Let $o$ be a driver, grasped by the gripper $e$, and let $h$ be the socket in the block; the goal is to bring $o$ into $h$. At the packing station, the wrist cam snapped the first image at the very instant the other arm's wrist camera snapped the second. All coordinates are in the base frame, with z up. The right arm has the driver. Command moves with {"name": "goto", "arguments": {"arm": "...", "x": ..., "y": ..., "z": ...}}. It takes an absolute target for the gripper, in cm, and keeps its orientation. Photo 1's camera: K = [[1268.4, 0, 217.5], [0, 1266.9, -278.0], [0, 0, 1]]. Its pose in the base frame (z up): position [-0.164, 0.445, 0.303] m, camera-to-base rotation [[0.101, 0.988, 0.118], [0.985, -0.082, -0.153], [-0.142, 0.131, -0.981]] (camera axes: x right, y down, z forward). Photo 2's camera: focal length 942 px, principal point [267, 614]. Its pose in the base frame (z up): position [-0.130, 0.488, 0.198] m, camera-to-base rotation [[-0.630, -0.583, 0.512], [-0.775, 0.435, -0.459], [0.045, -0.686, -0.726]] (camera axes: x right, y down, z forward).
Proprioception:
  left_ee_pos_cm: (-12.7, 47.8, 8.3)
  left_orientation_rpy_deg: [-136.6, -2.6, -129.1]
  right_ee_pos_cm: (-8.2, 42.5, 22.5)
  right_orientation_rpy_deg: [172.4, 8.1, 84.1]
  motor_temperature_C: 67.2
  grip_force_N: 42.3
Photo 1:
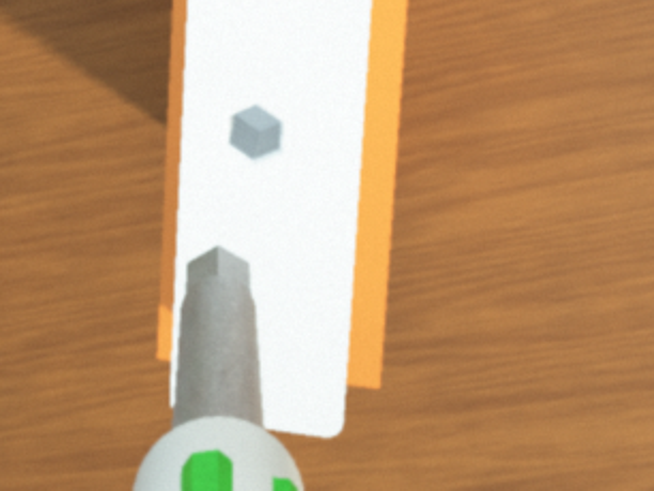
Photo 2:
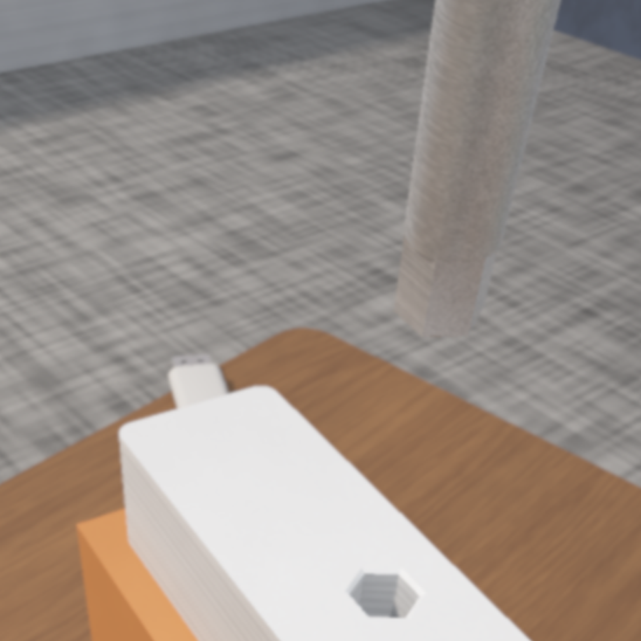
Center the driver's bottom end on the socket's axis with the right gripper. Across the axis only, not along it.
{"name": "goto", "arguments": {"arm": "right", "x": -8.2, "y": 42.5, "z": 22.5}}
